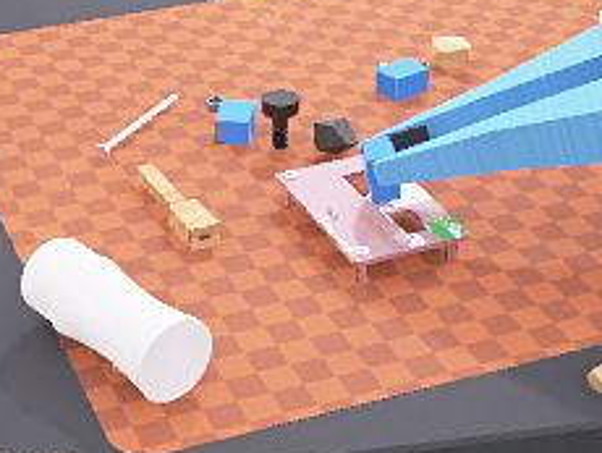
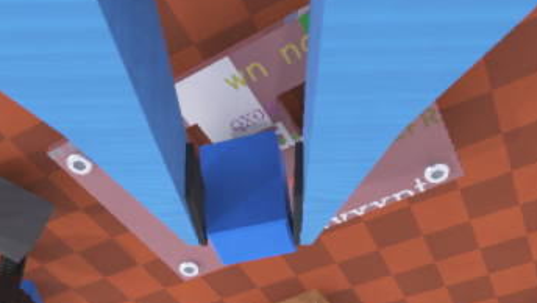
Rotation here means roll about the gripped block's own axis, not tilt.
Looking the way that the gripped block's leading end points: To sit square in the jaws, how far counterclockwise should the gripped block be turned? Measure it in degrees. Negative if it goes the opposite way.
-10.0
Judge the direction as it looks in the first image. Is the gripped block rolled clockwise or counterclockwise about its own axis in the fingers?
counterclockwise
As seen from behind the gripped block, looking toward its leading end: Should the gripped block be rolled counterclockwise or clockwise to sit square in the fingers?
clockwise
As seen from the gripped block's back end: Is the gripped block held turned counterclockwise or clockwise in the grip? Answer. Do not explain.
counterclockwise
